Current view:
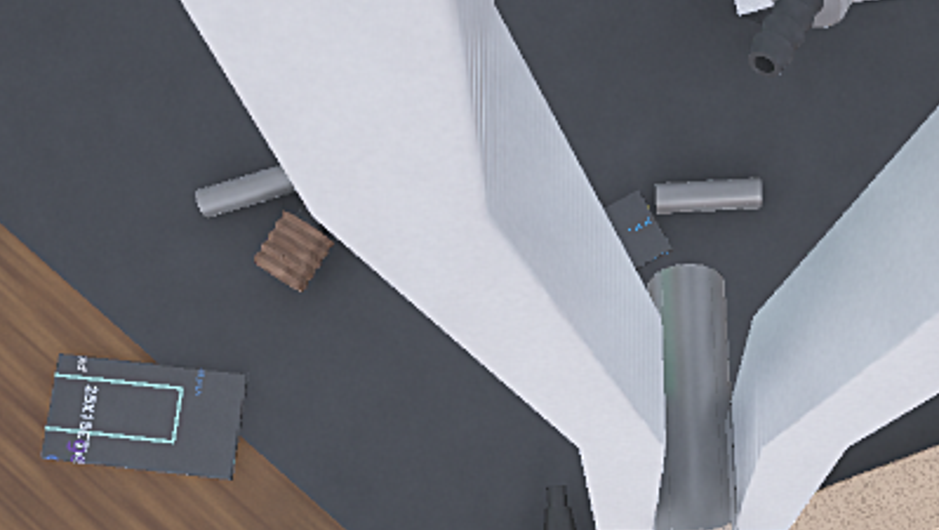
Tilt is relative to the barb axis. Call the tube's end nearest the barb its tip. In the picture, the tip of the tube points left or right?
left
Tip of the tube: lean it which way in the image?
Right
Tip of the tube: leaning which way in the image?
Left
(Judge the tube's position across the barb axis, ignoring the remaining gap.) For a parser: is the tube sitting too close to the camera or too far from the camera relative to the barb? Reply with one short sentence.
It is too far from the camera.
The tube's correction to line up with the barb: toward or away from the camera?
Toward
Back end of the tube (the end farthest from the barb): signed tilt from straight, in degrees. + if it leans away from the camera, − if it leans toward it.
-10°
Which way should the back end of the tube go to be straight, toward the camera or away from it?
Away from the camera, by 10°.
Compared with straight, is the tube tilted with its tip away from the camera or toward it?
It's tilted with its tip away from the camera.
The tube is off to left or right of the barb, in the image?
Right
